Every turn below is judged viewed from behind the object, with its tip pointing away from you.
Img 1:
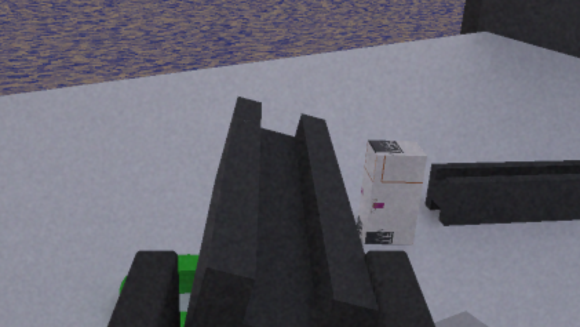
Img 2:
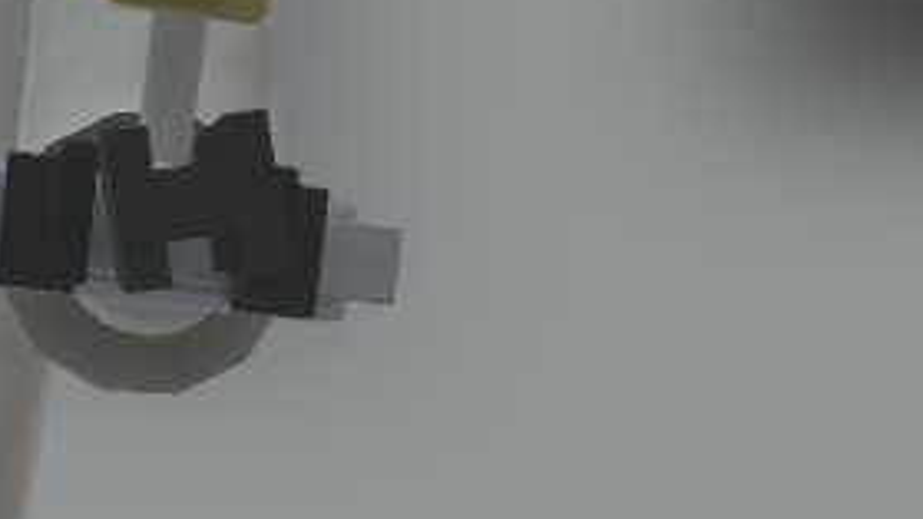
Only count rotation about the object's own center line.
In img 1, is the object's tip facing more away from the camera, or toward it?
away

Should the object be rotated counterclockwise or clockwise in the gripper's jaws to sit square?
counterclockwise

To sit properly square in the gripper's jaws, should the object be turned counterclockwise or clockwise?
counterclockwise
